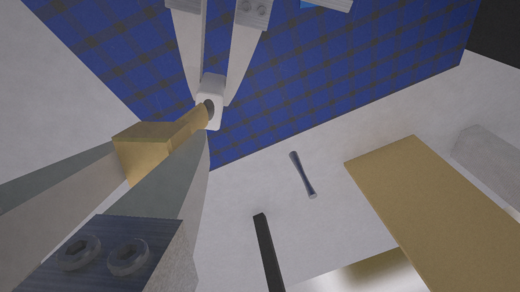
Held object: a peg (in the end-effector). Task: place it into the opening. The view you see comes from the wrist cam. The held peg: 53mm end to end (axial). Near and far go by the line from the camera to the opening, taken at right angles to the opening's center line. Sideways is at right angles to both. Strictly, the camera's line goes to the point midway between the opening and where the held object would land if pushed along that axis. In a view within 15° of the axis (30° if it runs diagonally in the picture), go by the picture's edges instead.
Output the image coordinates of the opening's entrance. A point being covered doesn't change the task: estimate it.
[208, 110]

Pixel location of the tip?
[202, 115]

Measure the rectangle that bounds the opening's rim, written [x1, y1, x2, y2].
[201, 98, 214, 121]

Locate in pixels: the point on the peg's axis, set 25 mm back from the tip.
[183, 133]

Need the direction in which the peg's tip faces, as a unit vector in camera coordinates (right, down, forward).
[0.11, -0.45, 0.89]

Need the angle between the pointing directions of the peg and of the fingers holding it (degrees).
0

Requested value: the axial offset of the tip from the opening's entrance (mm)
13

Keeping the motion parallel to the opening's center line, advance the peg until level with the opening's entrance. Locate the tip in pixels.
[206, 102]

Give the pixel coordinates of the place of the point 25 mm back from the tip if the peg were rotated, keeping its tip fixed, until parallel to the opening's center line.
[194, 144]

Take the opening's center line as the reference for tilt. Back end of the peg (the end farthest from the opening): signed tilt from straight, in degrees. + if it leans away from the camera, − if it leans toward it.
-10°

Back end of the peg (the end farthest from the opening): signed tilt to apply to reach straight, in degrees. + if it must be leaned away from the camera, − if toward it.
10°

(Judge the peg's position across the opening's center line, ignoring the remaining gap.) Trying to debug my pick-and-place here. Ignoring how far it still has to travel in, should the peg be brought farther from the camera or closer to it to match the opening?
Farther

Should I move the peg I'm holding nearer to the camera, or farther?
I should move it farther.

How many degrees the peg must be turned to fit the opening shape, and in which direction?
15° clockwise

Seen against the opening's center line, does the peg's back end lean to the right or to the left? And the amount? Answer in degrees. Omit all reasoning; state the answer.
13° left

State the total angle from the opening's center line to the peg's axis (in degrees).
17
